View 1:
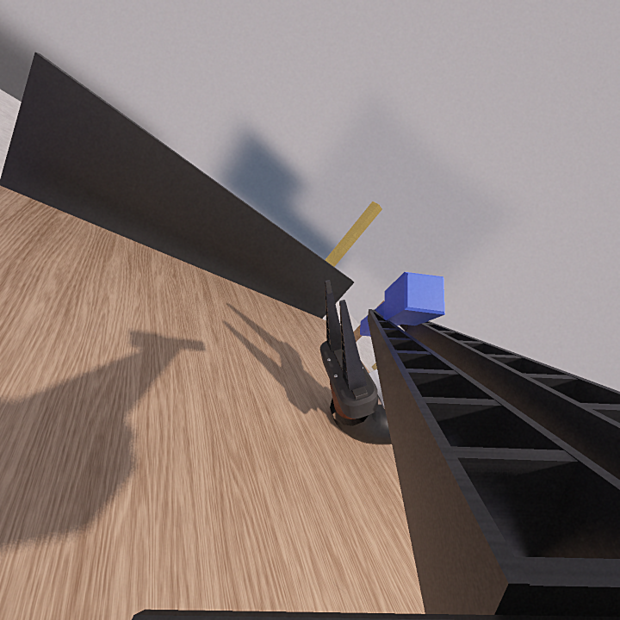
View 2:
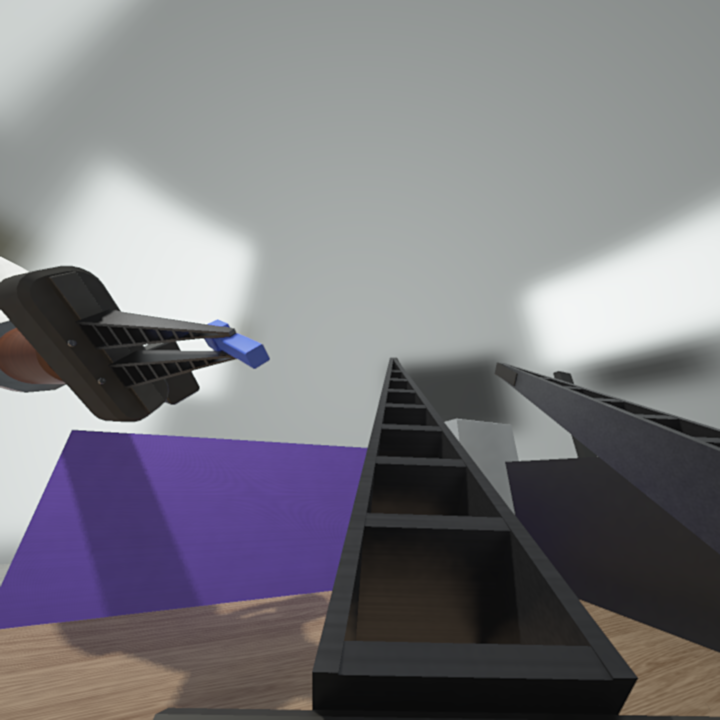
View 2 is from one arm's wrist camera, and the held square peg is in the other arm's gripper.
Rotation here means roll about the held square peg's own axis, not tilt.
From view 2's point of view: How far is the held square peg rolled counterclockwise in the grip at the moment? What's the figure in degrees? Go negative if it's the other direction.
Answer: 4
